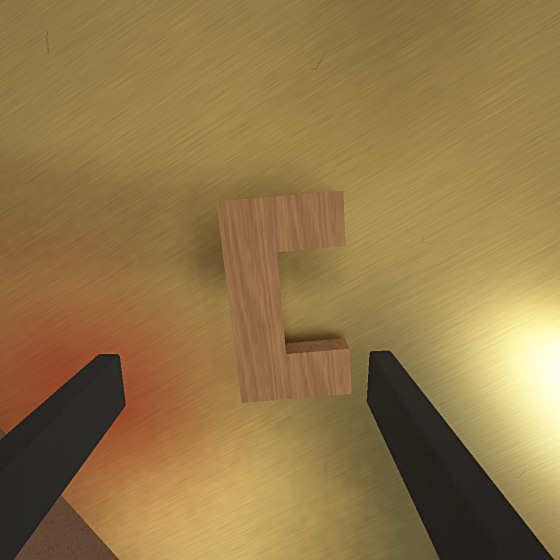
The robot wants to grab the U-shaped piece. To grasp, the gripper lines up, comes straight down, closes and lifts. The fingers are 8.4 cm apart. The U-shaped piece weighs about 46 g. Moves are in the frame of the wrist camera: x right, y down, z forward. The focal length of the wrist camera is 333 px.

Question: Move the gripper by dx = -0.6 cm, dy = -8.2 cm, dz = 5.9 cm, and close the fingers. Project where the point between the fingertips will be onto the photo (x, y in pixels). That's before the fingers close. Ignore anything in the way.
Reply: [246, 188]

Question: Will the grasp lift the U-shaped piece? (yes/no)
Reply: no
